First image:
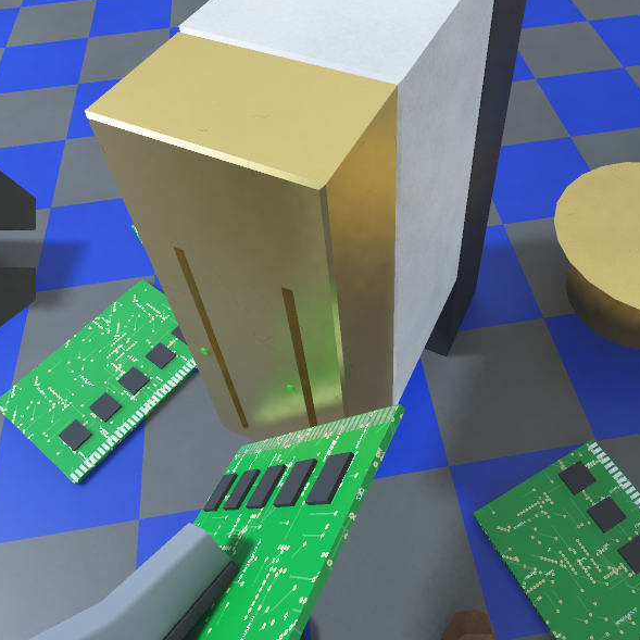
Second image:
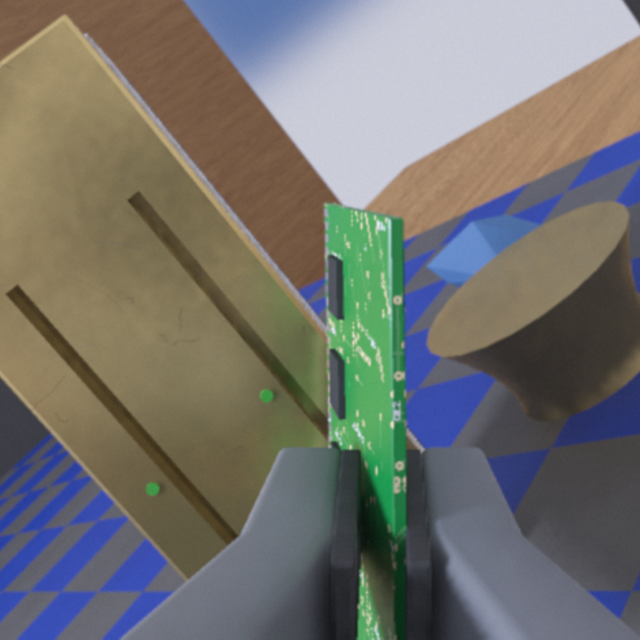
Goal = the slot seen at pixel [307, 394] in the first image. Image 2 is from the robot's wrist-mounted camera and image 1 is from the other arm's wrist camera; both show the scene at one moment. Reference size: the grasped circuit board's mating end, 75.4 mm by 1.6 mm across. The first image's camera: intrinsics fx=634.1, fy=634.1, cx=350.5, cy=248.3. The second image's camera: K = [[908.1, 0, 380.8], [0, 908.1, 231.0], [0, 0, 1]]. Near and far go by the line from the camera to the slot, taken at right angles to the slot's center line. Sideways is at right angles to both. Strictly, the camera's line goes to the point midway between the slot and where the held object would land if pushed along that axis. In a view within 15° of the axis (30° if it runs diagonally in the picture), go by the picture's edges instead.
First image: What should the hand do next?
Turn the grasped circuit board 37.2° anticlockwise, as seen from its back end. Shift the grasped circuit board 4 mm to the left and 11 mm toward the viewer. Then slide it straight in.
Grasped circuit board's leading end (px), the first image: (307, 430)
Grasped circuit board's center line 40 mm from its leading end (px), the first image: (207, 608)
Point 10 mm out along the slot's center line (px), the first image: (284, 434)
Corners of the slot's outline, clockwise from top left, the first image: (281, 289), (293, 294), (324, 464), (317, 461)
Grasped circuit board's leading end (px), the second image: (333, 437)
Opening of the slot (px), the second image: (285, 379)
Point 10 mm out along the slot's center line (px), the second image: (291, 395)
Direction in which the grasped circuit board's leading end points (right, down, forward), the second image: [-0.18, -0.06, 0.98]
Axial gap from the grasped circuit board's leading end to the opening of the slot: 3 mm
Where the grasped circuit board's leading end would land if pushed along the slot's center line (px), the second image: (331, 432)
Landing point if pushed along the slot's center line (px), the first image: (313, 419)
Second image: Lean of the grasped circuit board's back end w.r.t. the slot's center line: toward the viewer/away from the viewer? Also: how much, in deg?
Toward, 0.9°
